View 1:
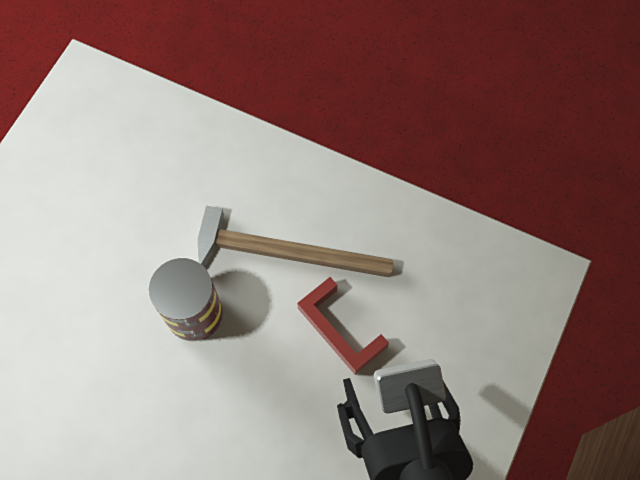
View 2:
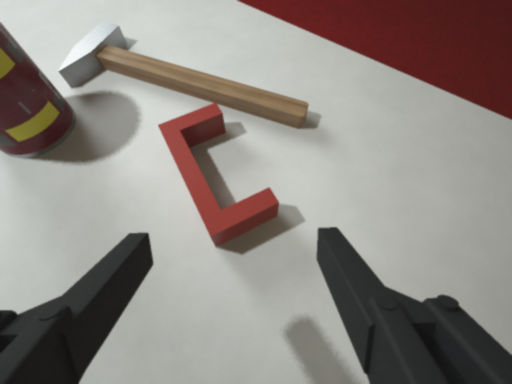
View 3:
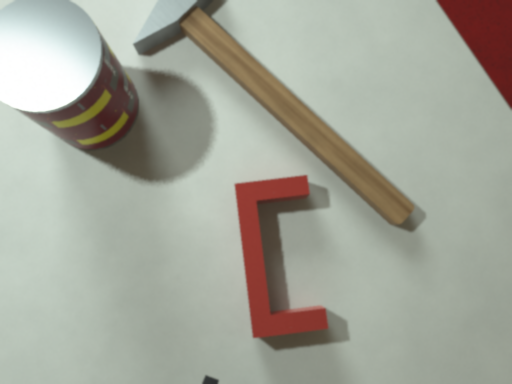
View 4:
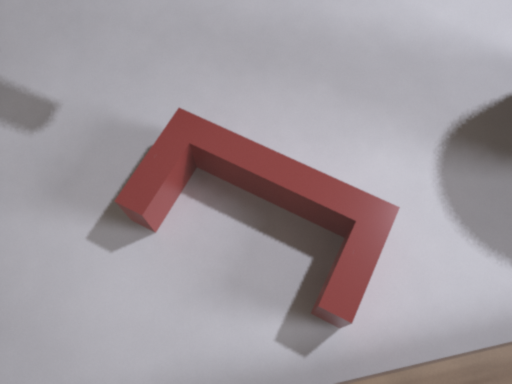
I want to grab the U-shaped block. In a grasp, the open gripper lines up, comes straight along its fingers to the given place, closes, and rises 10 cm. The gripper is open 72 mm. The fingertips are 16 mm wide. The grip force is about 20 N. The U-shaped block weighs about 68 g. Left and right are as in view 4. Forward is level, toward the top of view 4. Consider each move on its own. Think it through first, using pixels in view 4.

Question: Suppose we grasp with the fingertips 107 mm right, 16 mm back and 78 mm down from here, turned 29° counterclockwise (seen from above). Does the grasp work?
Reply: Open fingertips: [300, 195] and [352, 83]
Their height above the table: 11 mm
Way in: a finger hits the U-shaped block at [251, 163].
Answer: No.

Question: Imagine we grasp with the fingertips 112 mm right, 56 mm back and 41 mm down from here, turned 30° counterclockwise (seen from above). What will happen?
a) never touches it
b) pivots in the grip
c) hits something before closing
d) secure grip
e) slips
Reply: Open fingertips: [328, 261] and [387, 107]
Their height above the table: 49 mm
Way in: clear.
Between the pads: nothing. They close 24 mm short of it.
Answer: a

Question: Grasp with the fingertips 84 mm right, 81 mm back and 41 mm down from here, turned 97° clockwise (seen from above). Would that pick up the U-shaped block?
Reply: Open fingertips: [244, 165] and [346, 330]
Their height above the table: 49 mm
Way in: clear.
Between the pads: nothing. They close 24 mm to the side of it.
Answer: No

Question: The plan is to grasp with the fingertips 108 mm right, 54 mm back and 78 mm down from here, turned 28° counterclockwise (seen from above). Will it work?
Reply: Open fingertips: [306, 274] and [362, 145]
Their height above the table: 12 mm
Way in: clear.
The fingers overlap it by 28 mm from their tips.
Width at the pads: 14 mm
Once gripped, the pads press on it head-on.
Weight: about 68 g
Center of mass: [265, 198]
The pads can hold that.
Answer: Yes.
